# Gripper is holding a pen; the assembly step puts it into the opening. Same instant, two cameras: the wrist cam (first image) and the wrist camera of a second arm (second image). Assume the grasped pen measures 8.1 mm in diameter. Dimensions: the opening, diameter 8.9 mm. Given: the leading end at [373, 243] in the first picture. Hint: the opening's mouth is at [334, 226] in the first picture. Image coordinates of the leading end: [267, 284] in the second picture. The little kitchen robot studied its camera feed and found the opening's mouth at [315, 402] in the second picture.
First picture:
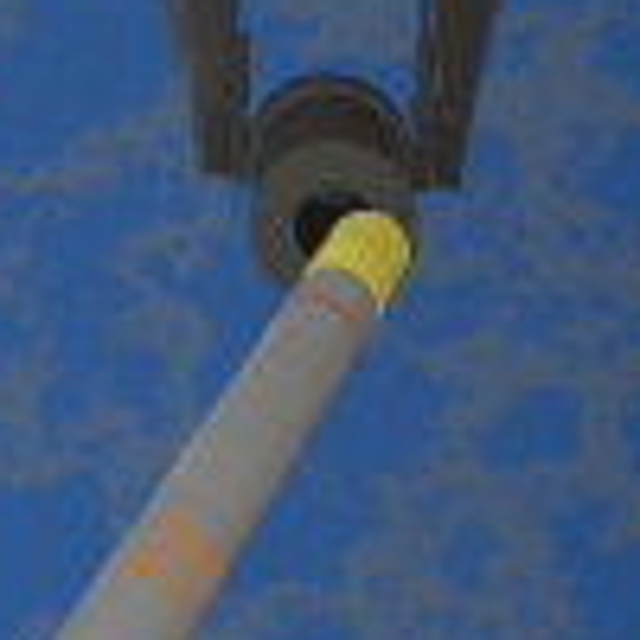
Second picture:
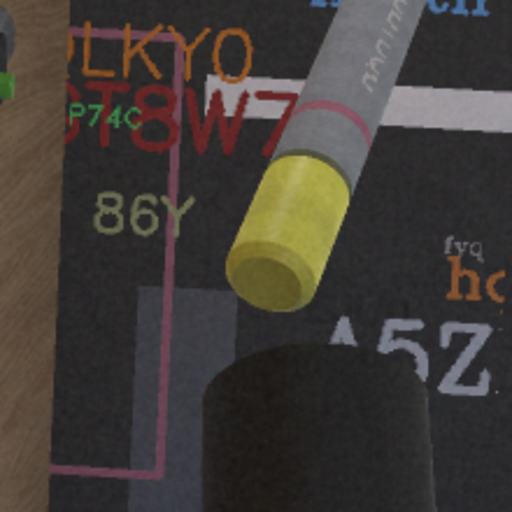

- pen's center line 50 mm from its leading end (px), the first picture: [212, 498]
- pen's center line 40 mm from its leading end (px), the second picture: [375, 22]
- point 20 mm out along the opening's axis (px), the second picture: [308, 205]
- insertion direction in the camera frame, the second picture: [0.04, 0.75, -0.66]
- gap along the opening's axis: 11 mm
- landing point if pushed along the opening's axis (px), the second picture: [269, 399]
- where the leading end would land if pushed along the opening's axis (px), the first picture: [369, 221]

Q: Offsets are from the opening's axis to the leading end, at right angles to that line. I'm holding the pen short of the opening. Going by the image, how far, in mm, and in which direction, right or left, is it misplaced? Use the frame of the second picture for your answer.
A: 4 mm, left

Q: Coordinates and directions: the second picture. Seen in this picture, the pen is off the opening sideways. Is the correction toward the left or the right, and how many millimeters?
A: Toward the right, 4 mm

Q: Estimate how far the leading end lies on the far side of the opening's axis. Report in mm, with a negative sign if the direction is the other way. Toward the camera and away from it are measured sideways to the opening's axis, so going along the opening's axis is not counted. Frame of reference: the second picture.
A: -1

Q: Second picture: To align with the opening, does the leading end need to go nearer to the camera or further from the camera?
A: further

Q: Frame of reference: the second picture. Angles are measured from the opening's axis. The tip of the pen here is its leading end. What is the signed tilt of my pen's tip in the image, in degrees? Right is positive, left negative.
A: -16°

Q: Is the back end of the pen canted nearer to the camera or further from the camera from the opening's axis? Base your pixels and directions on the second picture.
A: further

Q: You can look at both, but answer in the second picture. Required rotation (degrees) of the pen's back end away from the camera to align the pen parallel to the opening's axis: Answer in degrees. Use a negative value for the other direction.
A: -14

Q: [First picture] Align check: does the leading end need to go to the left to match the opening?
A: yes

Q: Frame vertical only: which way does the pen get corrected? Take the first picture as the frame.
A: Toward the bottom

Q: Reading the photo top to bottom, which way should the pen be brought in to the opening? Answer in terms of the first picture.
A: Toward the bottom
